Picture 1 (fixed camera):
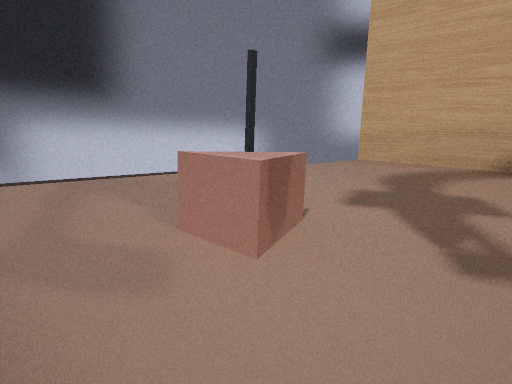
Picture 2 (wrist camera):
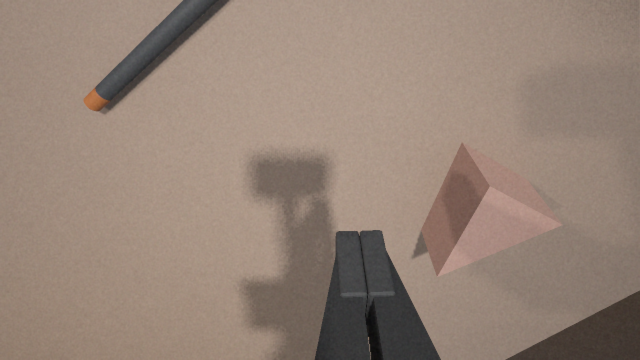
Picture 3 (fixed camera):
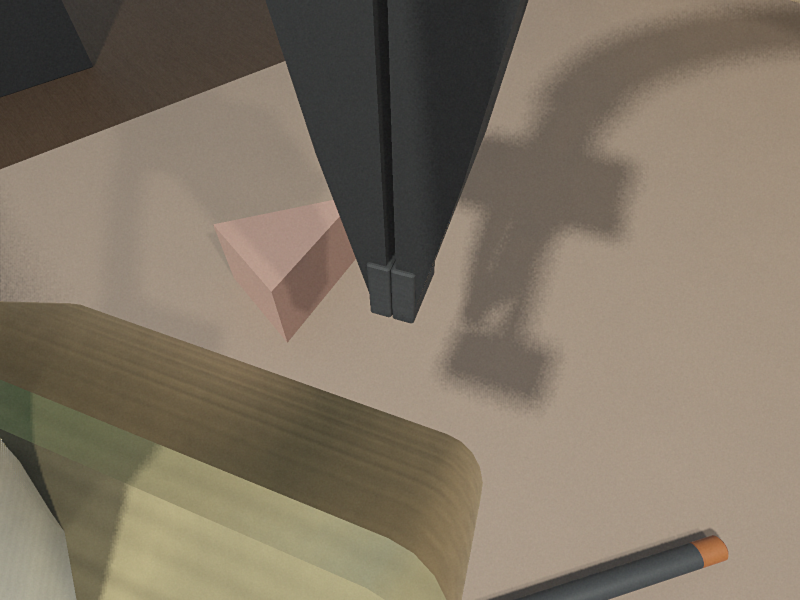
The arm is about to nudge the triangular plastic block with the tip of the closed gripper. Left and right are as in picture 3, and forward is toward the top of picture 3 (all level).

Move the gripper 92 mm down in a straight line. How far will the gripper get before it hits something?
All the way
